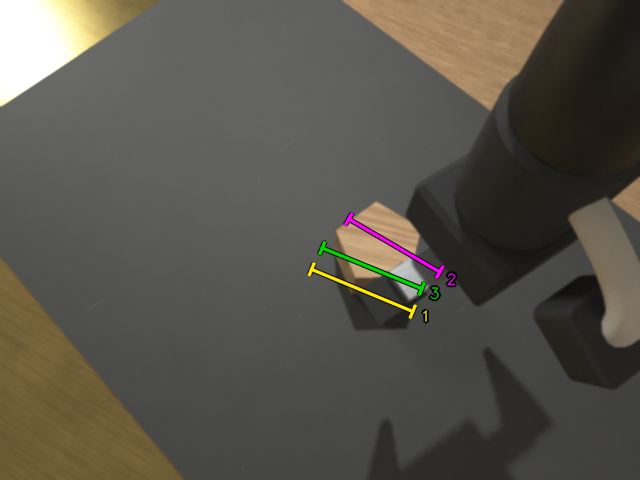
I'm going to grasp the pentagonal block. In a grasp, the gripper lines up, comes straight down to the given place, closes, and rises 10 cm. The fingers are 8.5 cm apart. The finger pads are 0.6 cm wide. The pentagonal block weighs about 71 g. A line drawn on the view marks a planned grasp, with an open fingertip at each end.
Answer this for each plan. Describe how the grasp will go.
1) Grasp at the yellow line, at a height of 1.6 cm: It slips out as the fingers close.
